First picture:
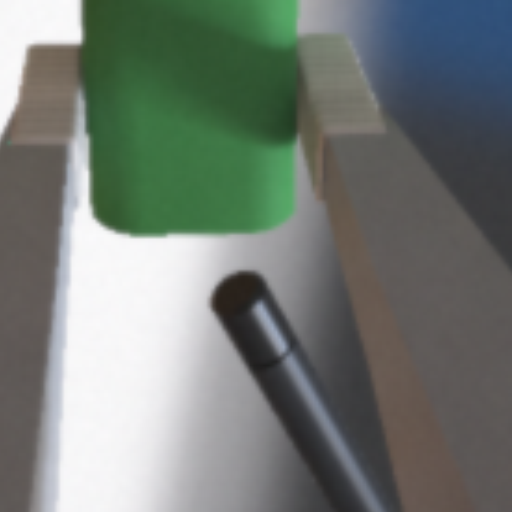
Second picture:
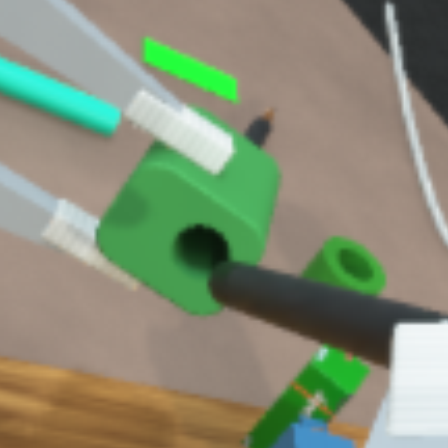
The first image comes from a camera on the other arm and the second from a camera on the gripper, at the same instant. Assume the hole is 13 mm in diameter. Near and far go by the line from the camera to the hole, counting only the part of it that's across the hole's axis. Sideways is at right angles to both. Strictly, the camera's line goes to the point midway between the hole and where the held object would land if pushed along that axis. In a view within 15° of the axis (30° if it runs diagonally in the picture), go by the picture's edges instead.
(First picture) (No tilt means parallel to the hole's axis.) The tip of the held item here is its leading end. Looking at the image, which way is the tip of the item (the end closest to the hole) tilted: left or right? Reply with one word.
left

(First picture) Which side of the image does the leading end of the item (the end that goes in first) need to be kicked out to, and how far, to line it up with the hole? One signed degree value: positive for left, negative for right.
-24°

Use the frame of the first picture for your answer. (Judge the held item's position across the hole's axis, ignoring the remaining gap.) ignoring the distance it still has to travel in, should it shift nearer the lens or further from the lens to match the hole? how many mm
nearer the lens, 6.6 mm

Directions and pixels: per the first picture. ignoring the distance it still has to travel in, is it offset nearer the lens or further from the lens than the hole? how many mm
further from the lens, 6.6 mm

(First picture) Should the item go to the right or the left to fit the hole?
It should go to the left.

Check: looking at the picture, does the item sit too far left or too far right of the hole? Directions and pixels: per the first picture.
Too far right

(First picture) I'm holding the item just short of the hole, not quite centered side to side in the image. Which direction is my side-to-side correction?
Leftward.

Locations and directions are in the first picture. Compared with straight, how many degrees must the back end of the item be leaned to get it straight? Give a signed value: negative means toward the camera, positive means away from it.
-12°

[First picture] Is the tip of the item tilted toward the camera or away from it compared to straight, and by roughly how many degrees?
Toward the camera, 12°
